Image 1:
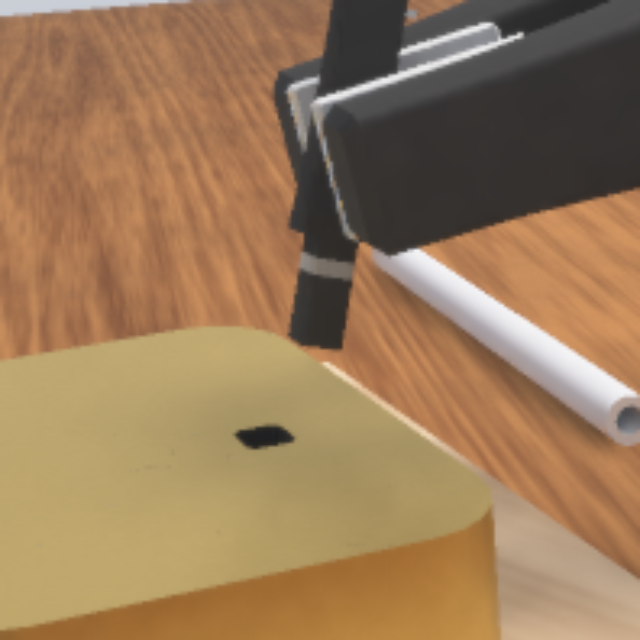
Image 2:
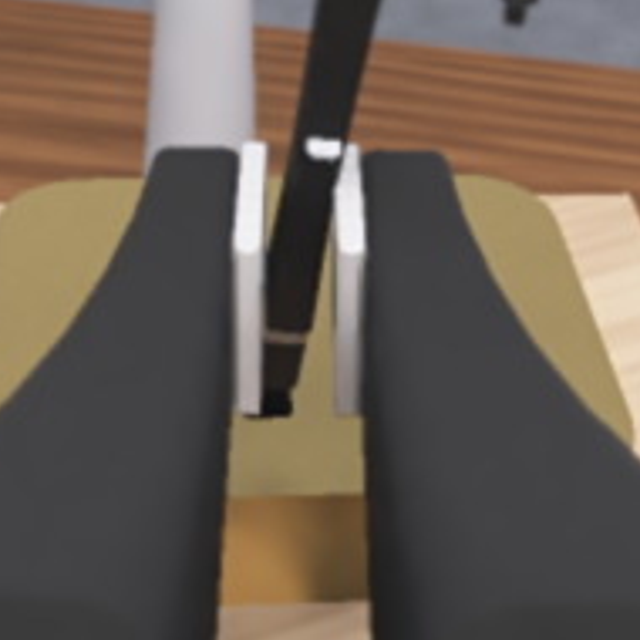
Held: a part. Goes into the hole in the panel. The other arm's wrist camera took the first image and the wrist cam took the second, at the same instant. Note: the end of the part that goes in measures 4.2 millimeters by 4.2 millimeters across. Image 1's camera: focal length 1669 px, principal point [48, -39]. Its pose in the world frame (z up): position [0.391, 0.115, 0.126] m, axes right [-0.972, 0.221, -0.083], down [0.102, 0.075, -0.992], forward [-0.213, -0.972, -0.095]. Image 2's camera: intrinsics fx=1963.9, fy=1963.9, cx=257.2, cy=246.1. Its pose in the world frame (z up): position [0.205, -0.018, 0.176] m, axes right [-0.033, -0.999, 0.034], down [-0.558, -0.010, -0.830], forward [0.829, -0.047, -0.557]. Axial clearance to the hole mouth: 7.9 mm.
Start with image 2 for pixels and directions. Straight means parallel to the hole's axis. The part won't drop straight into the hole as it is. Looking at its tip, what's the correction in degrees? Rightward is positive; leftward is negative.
+5°
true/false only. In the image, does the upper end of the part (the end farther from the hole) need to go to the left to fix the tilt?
true
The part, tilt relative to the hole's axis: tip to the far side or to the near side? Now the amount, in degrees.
Far side, 15 degrees
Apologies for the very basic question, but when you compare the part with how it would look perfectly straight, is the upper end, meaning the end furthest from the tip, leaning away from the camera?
No
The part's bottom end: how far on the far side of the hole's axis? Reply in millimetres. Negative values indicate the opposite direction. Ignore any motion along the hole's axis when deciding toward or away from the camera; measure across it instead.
-5.6
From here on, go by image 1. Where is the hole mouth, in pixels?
[264, 436]
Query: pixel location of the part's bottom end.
[314, 343]
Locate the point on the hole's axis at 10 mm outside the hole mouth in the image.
[256, 331]
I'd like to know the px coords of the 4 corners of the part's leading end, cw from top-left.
[285, 335], [328, 341], [344, 351], [300, 345]
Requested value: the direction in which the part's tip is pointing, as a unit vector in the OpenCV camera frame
[-0.17, 0.99, -0.03]
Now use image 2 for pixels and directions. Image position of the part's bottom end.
[273, 370]
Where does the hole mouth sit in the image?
[265, 401]
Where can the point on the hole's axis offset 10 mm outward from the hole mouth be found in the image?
[269, 311]
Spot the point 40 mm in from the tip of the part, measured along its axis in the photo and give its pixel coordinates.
[341, 27]
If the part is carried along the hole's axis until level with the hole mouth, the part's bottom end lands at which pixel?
[269, 441]
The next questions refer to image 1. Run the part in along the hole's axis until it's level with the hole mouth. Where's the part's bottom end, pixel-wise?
[320, 426]
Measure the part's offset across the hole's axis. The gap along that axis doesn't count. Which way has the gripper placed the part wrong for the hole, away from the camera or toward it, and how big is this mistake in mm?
Away from the camera, 2.1 mm.
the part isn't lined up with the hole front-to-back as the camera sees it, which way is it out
back, away from the camera
